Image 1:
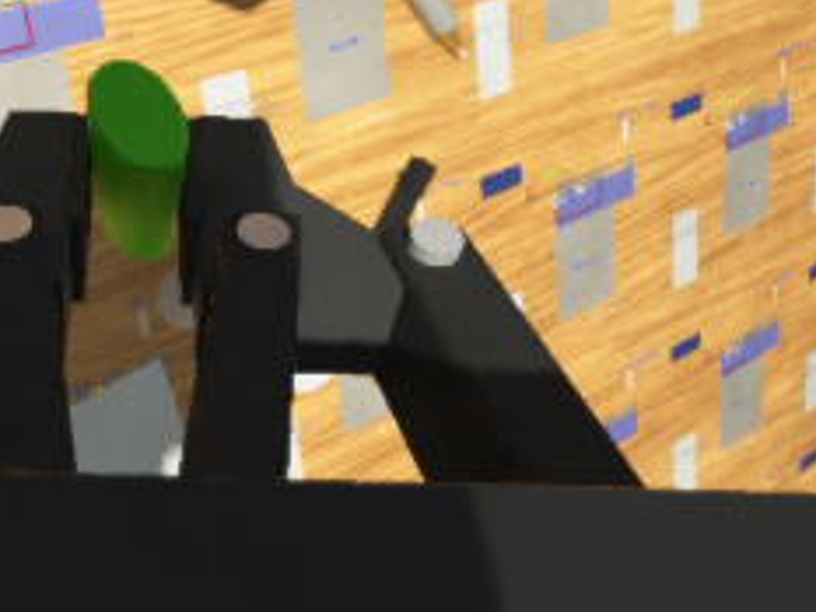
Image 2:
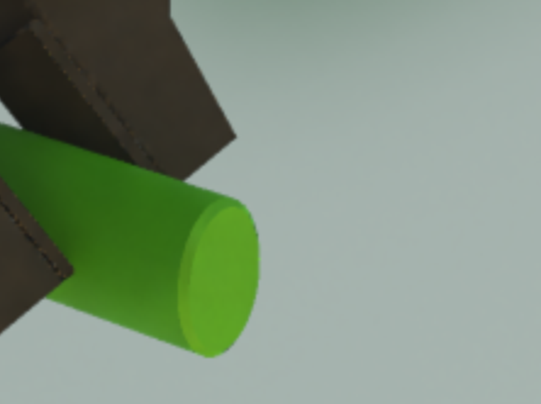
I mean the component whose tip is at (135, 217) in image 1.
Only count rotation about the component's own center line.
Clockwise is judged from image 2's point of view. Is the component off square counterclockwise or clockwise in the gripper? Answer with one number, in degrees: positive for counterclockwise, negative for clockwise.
-31
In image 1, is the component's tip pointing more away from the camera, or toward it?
away
